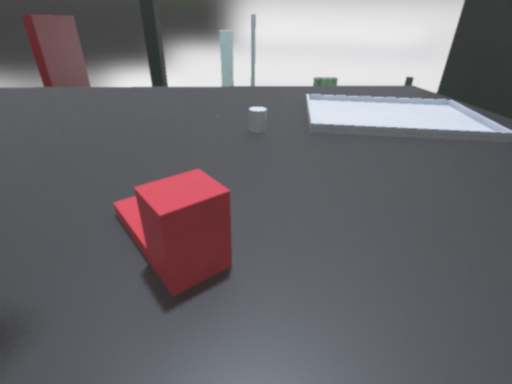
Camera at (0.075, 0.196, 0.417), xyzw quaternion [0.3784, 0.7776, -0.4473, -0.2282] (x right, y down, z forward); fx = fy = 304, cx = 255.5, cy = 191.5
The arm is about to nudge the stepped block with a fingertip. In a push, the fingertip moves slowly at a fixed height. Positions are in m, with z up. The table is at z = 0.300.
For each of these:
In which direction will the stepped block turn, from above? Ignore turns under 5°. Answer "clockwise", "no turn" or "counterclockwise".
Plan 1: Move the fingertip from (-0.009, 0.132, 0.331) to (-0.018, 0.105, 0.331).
counterclockwise
